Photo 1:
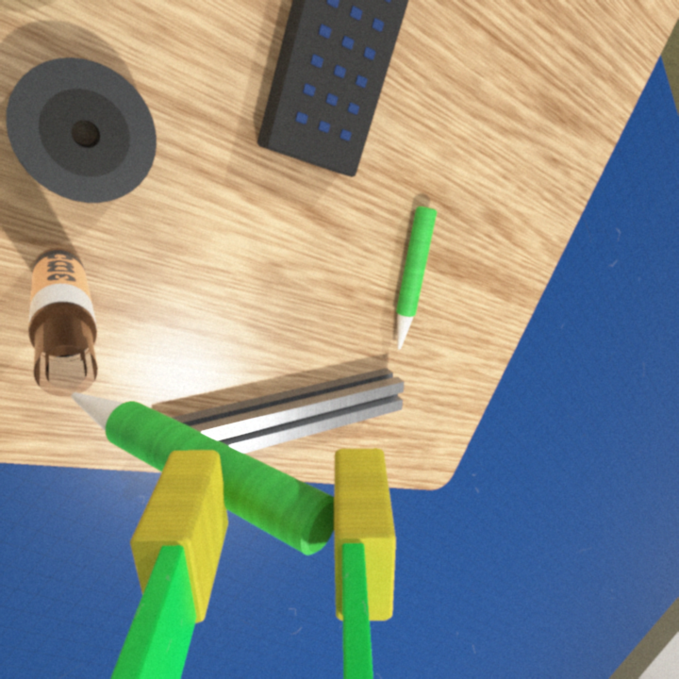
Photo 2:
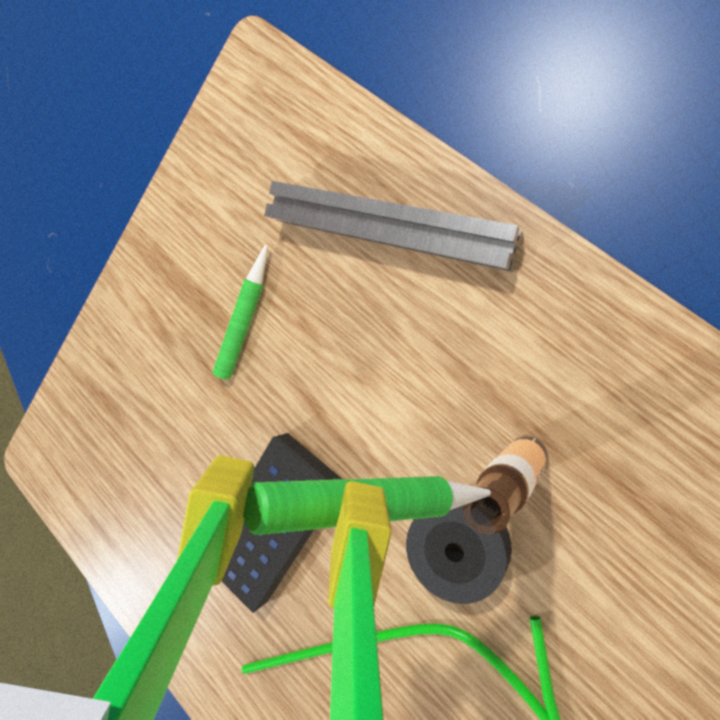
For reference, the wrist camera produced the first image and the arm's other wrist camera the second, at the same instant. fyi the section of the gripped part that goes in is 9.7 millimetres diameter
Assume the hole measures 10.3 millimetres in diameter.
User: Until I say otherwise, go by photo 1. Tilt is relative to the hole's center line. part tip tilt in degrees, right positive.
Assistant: -28
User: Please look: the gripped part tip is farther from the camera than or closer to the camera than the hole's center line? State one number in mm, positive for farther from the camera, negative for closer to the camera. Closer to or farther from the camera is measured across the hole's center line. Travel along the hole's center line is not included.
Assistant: 7
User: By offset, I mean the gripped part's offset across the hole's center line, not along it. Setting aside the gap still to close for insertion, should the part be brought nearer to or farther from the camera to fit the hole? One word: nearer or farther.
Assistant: nearer
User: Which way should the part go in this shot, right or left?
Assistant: It should go left.
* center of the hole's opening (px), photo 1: (66, 371)
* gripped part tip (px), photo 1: (74, 395)
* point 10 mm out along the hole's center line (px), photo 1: (67, 388)
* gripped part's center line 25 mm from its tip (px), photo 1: (130, 425)
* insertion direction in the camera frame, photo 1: [-0.45, -0.38, 0.81]
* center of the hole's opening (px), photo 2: (485, 511)
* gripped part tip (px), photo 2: (488, 492)
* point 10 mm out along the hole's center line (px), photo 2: (479, 520)
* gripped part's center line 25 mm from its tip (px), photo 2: (434, 496)
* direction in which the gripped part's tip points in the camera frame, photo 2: [0.78, 0.10, 0.61]
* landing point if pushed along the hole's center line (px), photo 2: (489, 491)
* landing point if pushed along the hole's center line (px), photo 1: (74, 392)
